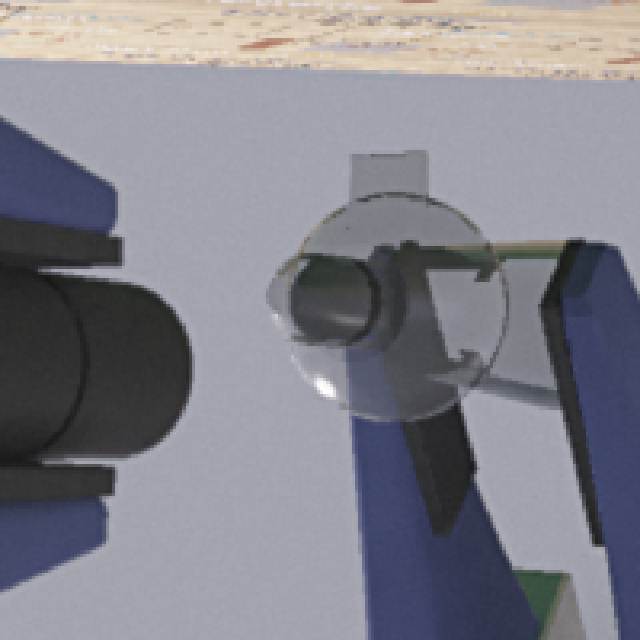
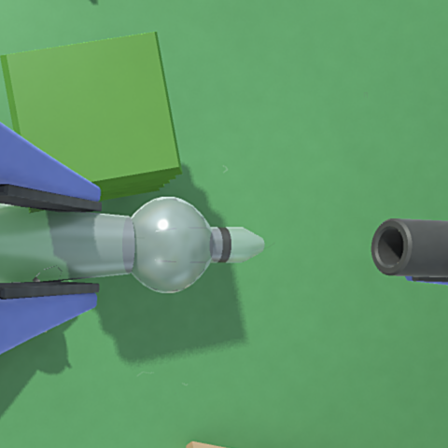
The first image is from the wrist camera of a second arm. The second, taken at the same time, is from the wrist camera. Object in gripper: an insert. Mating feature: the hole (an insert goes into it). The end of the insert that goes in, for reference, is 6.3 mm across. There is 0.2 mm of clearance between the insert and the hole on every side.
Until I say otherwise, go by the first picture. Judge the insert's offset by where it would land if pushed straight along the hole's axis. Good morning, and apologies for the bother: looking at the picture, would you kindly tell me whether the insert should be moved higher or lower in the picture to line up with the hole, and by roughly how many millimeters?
Lower, by 6 mm

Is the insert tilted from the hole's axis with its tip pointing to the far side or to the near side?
far side

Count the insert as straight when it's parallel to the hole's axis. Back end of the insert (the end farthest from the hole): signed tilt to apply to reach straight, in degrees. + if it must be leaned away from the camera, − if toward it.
2°

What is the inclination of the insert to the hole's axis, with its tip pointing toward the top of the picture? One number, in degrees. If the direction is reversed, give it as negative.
-1
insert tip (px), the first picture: [284, 296]
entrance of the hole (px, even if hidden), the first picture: [118, 370]
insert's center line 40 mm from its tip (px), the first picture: [504, 318]
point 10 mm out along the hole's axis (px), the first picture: [200, 375]
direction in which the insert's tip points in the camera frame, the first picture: [-0.56, 0.00, -0.83]
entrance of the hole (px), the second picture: [388, 247]
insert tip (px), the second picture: [261, 244]
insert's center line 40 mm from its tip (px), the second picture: [38, 245]
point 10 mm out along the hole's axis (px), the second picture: [336, 245]
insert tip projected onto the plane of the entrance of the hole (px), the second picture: [367, 248]
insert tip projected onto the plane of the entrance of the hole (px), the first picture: [125, 272]
